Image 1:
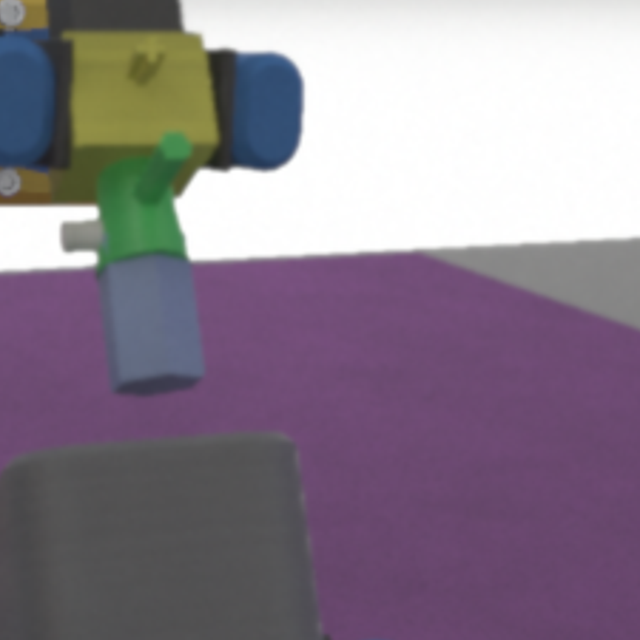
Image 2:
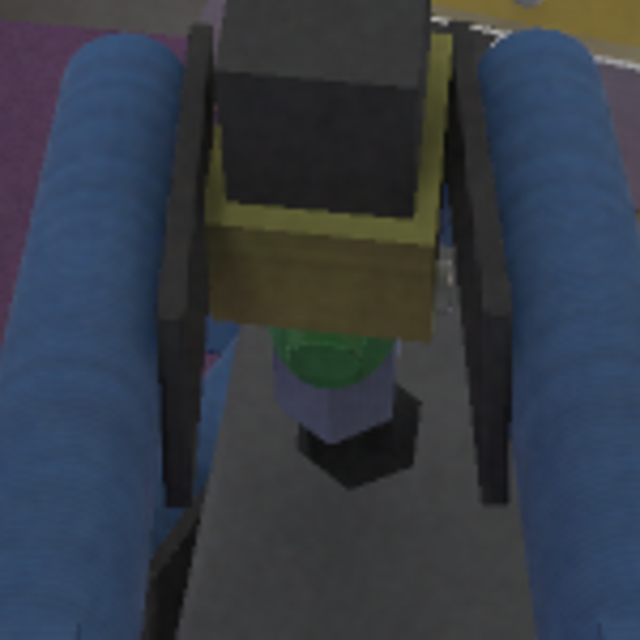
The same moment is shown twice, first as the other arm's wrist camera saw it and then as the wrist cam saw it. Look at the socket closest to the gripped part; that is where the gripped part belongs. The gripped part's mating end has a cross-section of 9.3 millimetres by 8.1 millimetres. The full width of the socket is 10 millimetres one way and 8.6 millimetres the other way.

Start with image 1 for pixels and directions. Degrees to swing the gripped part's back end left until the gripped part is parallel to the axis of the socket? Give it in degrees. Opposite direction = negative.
-1
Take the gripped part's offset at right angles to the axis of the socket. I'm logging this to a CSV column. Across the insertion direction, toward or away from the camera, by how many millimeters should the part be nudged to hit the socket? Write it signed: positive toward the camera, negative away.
1
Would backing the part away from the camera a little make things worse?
Yes
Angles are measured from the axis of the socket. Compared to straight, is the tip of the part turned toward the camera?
Yes
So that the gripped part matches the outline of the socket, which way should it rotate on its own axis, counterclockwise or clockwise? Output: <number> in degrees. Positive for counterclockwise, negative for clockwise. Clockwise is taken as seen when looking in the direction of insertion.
-2
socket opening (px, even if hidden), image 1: (154, 465)
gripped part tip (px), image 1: (157, 385)
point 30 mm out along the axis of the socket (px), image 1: (121, 156)
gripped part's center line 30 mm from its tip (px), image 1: (121, 92)
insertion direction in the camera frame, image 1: [0.11, 0.97, -0.22]
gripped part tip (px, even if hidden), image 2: (337, 384)
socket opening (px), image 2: (358, 425)
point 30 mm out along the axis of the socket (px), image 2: (357, 192)
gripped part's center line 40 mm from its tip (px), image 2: (328, 54)
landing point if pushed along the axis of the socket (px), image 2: (338, 437)
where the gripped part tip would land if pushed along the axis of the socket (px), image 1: (166, 465)
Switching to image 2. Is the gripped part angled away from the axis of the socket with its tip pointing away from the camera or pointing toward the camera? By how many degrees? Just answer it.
away, 2°
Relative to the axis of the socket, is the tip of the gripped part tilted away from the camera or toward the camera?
away
